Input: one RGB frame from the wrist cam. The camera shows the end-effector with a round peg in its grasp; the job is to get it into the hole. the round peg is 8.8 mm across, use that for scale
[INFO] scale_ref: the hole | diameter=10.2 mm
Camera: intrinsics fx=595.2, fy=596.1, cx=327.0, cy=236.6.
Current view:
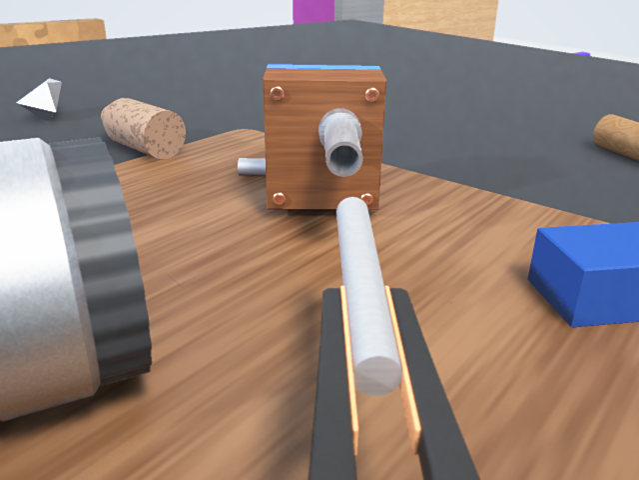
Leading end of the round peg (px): (352, 211)
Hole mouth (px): (344, 159)
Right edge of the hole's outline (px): (358, 157)
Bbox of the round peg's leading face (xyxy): [336, 197, 367, 225]
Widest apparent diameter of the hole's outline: 29 px
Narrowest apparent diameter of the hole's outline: 28 px
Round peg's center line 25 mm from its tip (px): (358, 253)
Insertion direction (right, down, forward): [-0.02, -0.44, 0.90]
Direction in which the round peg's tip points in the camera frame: [-0.02, -0.44, 0.90]
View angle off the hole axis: 19 degrees
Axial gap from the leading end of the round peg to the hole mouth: 44.8 mm
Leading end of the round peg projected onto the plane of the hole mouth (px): (344, 159)
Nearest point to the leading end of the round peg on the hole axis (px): (352, 211)
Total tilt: 0 degrees
